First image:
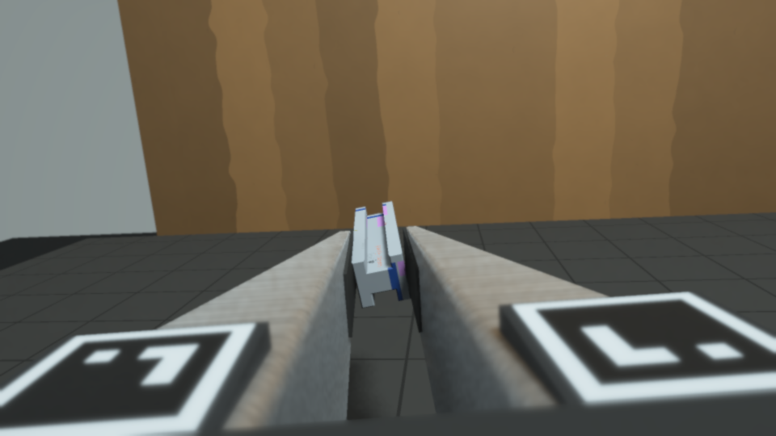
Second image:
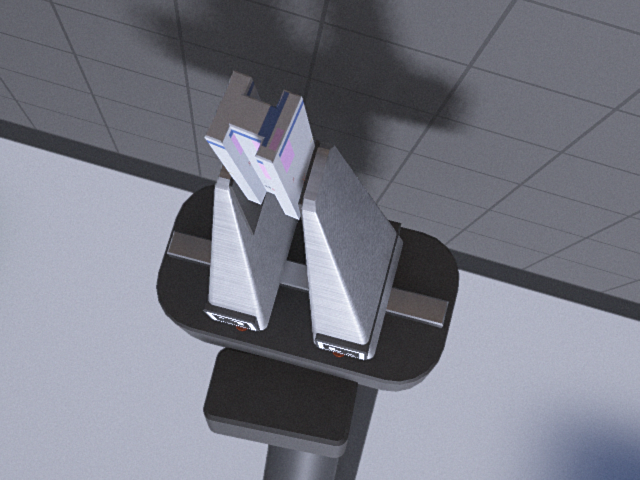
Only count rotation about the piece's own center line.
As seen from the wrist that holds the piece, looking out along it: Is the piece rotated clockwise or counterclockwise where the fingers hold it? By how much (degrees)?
8° counterclockwise

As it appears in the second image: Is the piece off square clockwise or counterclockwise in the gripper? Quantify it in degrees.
8° clockwise

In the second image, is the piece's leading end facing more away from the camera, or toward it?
toward

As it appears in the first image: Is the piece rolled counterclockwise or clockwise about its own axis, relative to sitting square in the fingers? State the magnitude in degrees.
8° counterclockwise
